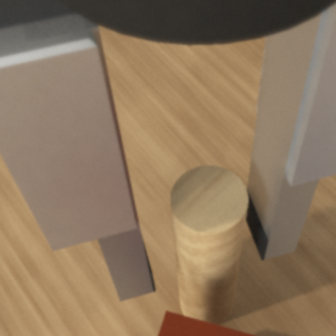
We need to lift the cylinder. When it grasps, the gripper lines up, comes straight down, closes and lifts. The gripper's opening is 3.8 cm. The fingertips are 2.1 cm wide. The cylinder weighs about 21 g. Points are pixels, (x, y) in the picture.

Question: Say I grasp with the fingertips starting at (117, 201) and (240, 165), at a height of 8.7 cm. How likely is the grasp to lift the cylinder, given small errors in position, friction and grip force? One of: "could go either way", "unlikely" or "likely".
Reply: unlikely
